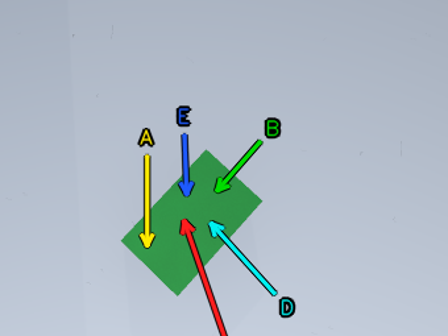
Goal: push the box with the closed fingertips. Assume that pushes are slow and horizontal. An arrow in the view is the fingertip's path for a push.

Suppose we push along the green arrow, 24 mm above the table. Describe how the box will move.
It slides along with almost no turn.
